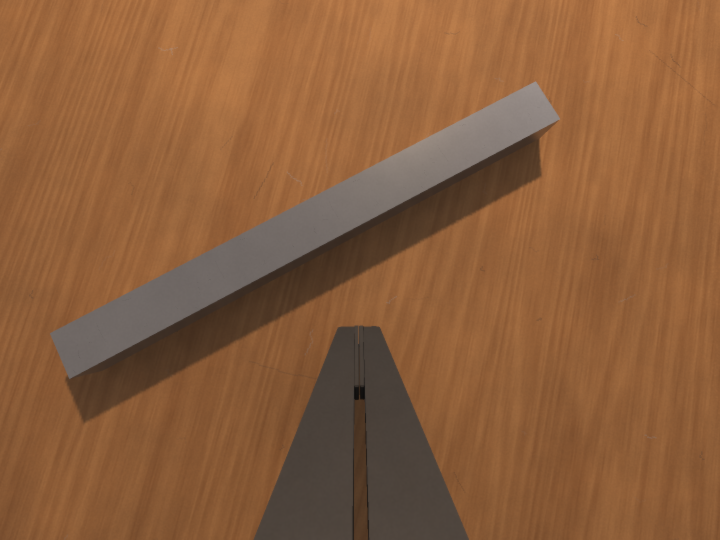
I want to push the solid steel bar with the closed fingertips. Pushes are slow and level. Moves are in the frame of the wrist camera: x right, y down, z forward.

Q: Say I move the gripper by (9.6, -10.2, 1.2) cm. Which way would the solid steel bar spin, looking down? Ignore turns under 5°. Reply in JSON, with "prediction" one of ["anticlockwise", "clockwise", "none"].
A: {"prediction": "none"}

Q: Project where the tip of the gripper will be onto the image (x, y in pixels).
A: (562, 110)
